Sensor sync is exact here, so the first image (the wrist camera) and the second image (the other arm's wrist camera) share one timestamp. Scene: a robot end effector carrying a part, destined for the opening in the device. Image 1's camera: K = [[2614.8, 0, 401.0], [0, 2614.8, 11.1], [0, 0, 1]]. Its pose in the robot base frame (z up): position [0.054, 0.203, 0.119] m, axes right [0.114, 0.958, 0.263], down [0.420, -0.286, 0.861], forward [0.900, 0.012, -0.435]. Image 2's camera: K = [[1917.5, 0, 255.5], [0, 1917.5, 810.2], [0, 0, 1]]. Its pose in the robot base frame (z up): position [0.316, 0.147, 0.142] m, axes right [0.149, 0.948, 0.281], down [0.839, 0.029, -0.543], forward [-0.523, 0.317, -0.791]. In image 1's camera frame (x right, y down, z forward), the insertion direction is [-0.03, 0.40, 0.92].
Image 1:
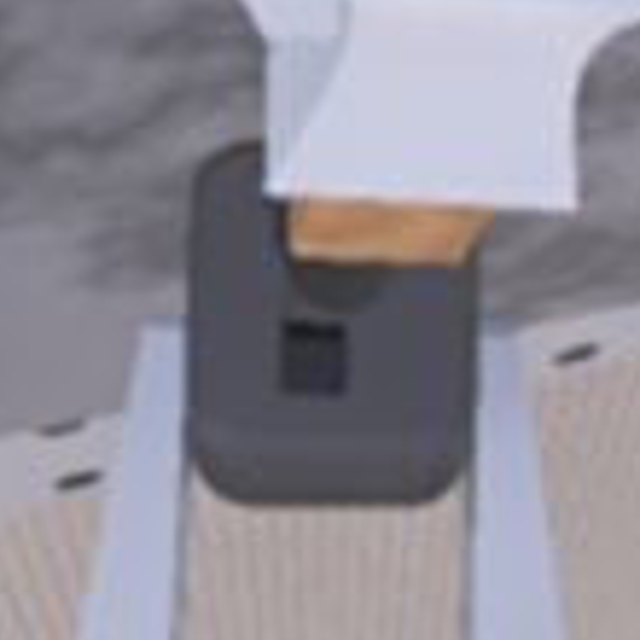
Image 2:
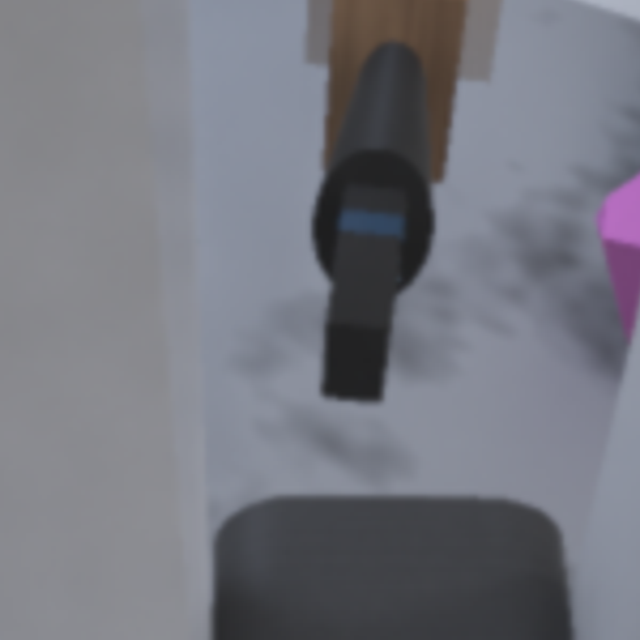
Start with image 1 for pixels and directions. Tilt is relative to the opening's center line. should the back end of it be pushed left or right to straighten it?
left
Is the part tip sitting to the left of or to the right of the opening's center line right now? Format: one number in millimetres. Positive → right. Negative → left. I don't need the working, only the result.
0.0
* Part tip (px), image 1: (314, 267)
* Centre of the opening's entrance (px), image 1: (314, 340)
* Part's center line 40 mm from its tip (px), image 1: (408, 43)
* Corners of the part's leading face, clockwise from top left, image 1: (282, 211), (347, 215), (346, 324), (279, 321)
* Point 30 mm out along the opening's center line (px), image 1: (314, 208)
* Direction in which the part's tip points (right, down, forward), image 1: [-0.16, 0.39, 0.91]
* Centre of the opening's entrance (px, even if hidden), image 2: (362, 566)
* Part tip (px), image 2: (354, 364)
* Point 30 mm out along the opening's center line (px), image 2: (350, 238)
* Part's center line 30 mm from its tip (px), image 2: (392, 80)
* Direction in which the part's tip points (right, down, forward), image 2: [-0.12, 0.85, -0.51]
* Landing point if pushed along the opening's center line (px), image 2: (362, 566)
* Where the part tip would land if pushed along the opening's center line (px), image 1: (313, 340)
